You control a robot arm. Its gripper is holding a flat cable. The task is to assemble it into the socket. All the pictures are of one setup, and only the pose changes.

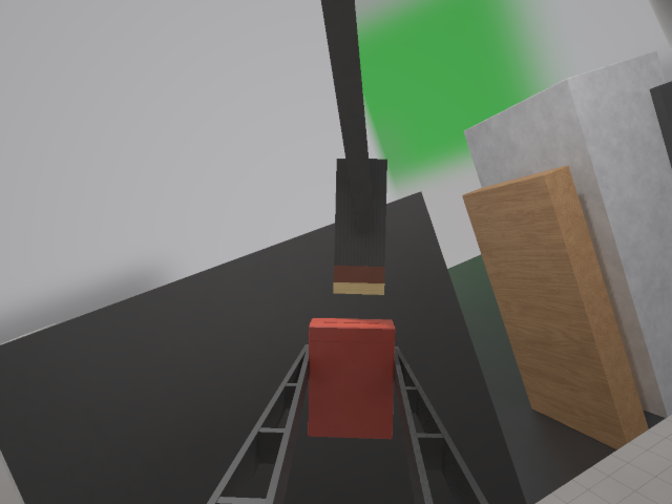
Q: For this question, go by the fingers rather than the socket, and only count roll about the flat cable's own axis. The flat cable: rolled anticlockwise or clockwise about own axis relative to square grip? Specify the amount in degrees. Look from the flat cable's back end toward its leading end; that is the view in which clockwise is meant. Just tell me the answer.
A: 2° clockwise
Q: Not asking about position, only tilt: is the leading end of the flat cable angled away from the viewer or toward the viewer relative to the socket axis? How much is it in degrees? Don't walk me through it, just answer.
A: 6° toward

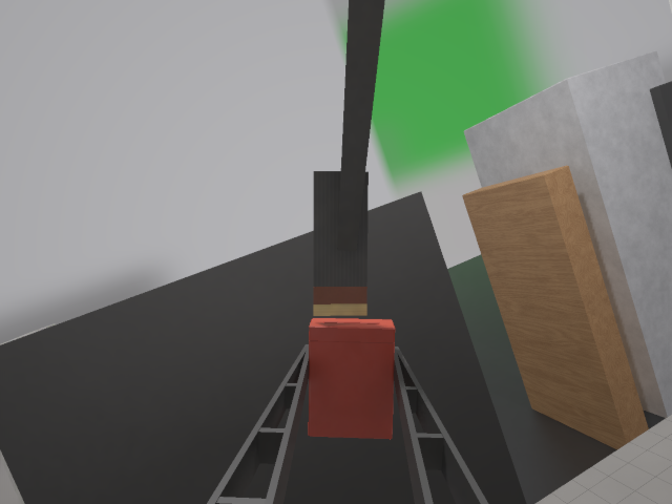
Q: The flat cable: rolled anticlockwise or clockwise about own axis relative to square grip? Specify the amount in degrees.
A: 6° anticlockwise
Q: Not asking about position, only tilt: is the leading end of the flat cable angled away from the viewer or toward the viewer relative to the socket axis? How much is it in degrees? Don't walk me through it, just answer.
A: 0°

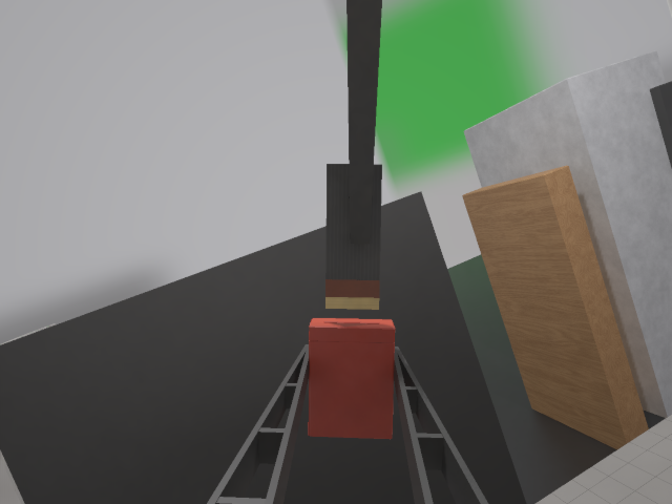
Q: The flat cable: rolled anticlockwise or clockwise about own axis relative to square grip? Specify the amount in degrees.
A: 0°
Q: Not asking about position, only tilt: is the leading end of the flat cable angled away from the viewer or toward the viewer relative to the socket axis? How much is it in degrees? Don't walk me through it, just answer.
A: 0°

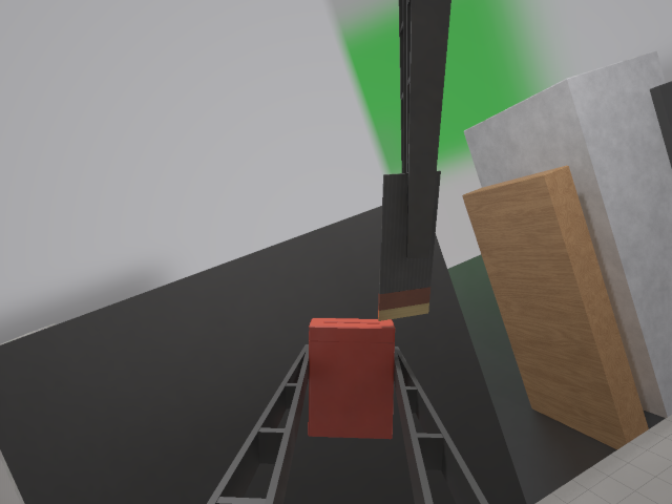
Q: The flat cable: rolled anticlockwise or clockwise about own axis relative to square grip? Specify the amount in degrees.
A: 19° anticlockwise
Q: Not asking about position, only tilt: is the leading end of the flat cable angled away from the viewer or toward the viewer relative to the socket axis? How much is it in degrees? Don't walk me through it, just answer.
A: 17° away

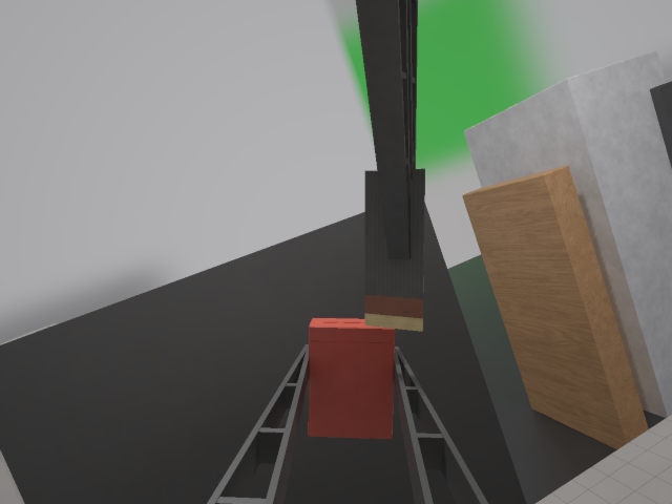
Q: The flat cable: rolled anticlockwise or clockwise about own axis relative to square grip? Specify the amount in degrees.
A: 0°
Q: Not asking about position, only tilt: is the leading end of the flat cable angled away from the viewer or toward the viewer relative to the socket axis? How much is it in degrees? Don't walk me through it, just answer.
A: 2° away

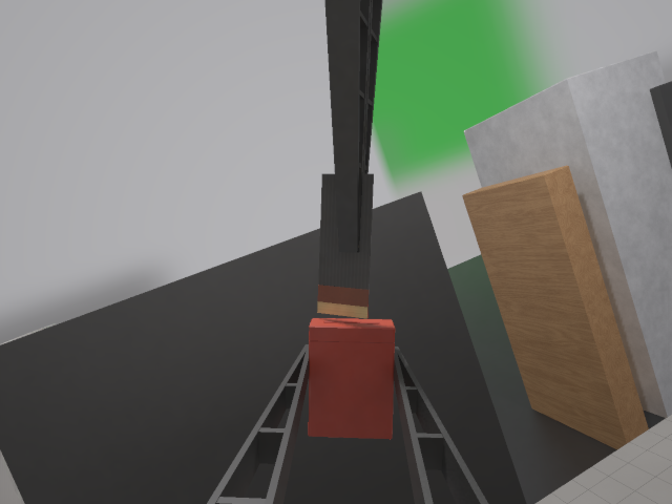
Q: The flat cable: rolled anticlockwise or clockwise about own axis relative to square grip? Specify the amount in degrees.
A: 0°
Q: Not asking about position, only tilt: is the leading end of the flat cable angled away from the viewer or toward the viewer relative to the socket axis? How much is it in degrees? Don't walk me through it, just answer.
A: 0°

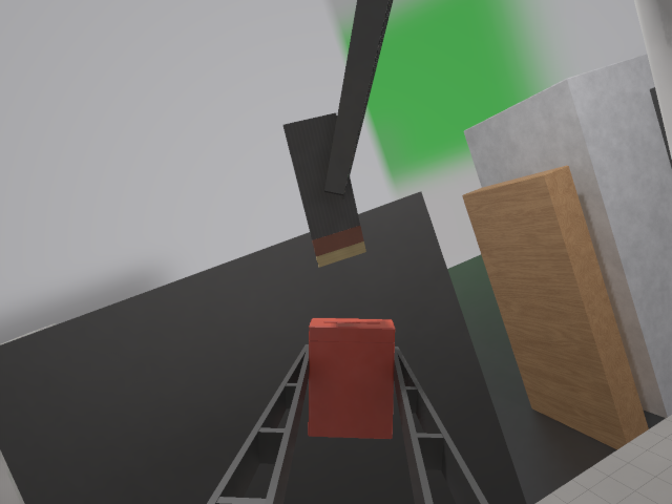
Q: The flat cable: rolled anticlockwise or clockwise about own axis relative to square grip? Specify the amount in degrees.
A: 17° anticlockwise
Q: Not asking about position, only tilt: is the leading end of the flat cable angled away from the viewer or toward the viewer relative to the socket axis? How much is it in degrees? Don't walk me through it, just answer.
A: 12° away

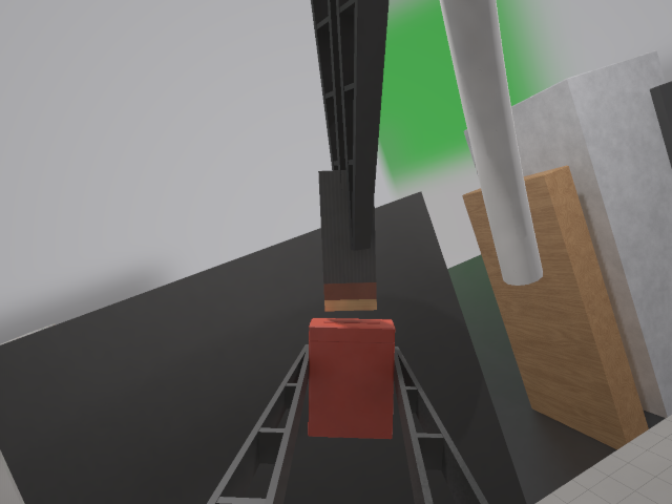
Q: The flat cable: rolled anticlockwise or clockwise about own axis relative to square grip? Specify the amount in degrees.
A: 30° clockwise
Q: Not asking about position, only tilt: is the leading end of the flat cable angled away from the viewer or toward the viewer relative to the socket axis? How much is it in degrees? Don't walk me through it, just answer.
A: 6° away
